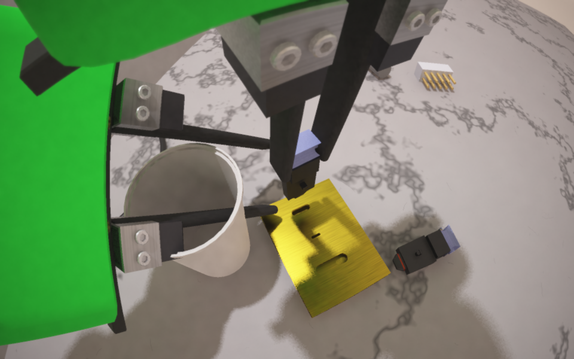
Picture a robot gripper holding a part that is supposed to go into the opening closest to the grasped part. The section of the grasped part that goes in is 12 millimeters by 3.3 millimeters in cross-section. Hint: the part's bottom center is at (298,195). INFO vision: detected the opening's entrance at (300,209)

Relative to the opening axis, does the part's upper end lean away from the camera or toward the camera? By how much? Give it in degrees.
1° away

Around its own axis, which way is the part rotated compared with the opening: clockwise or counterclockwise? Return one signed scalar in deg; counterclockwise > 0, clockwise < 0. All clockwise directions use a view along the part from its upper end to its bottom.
4

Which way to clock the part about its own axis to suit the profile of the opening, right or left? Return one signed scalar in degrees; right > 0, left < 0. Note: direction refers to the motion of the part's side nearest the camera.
-4

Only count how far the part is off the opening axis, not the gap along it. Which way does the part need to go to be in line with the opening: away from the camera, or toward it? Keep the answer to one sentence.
It needs to go toward the camera.

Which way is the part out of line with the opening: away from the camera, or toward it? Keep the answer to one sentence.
It is out of line away from the camera.

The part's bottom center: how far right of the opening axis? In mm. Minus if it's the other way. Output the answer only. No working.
-1

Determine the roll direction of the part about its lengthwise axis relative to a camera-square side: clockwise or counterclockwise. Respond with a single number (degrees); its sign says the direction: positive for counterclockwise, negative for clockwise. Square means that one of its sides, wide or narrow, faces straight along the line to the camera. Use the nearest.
32
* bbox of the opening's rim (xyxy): [292, 204, 309, 214]
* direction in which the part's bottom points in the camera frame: [0.03, 0.56, 0.83]
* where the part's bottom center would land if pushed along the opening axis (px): (299,207)
